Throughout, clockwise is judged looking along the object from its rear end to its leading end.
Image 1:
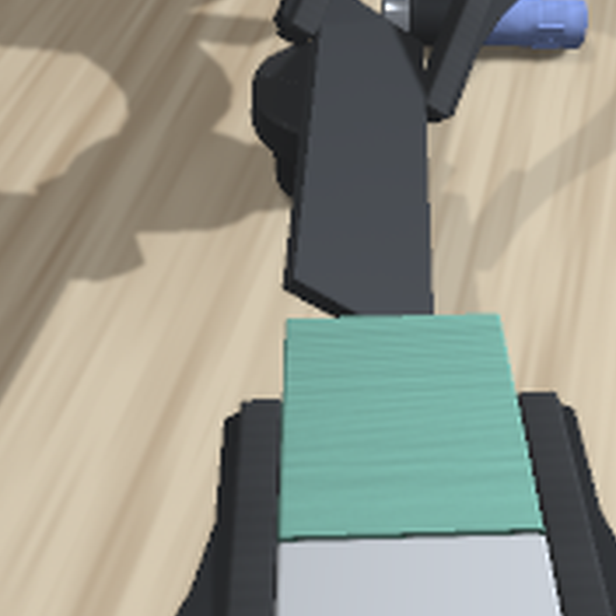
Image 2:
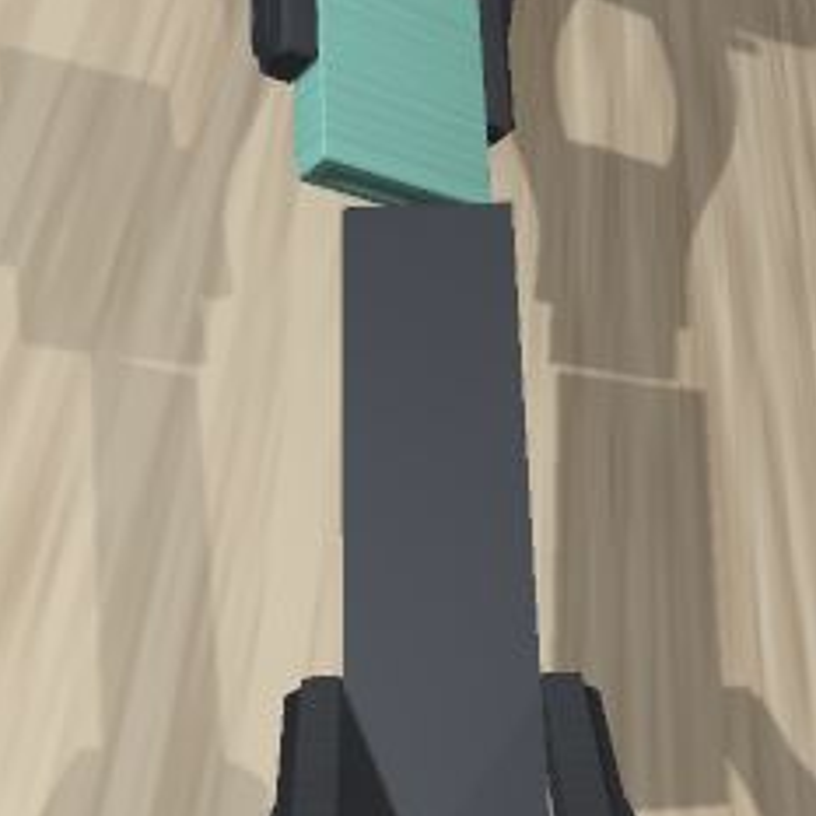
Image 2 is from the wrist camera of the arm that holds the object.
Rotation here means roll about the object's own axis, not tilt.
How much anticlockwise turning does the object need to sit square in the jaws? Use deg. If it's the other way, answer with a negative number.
-2

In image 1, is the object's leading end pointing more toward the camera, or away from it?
toward
